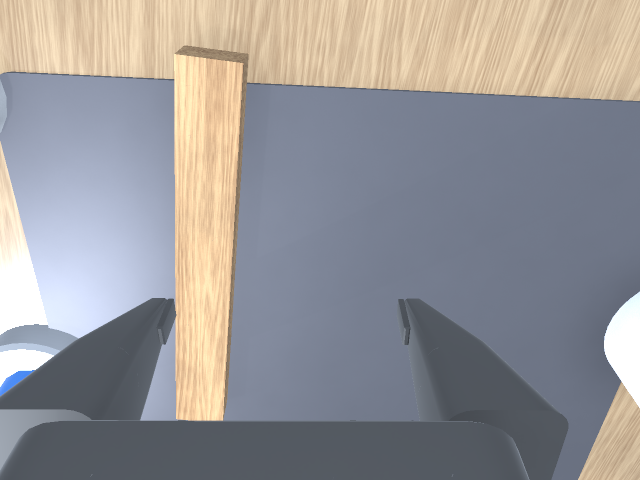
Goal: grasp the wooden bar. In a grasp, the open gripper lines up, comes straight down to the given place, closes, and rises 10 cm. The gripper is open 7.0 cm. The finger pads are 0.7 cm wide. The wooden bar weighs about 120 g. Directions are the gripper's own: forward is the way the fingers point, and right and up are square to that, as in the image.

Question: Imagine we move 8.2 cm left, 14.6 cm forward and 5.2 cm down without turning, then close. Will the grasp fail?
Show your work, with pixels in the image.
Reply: Open fingertips: (105, 227) and (222, 227)
Their height above the table: 1.1 cm
Way in: a finger hits the wooden bar at (219, 233).
Answer: Yes.
